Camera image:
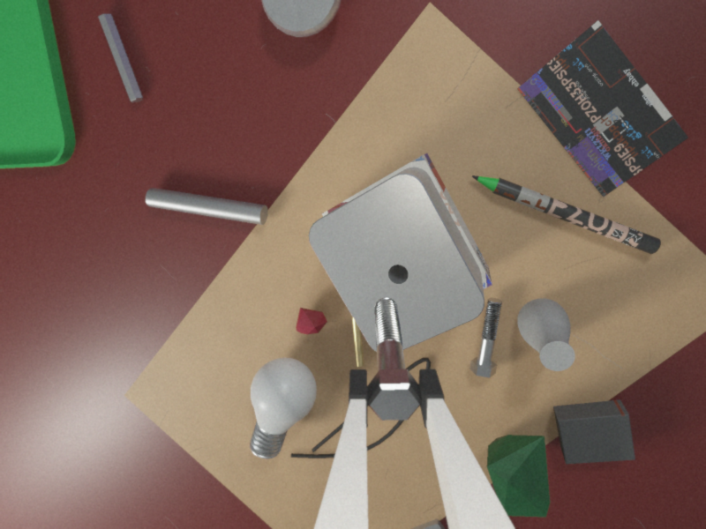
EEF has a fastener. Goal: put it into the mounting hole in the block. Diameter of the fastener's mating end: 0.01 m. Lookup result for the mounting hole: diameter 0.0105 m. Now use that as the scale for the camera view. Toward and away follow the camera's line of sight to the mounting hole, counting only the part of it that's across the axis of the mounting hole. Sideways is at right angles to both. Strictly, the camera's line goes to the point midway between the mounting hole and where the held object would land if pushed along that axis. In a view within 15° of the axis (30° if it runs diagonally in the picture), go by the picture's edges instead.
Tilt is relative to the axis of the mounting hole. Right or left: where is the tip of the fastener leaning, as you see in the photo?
left
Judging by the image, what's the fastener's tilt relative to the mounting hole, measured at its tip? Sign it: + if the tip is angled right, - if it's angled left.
-16.2°
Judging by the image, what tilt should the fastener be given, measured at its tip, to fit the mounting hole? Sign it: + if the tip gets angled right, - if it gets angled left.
16.2°
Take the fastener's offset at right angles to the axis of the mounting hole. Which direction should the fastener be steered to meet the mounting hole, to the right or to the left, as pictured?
It should be steered to the left.
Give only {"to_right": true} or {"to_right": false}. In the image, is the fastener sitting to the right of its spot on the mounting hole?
{"to_right": true}
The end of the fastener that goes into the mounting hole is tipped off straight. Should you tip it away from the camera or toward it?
away
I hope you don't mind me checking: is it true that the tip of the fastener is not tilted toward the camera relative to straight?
No
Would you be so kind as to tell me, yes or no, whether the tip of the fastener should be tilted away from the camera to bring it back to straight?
Yes
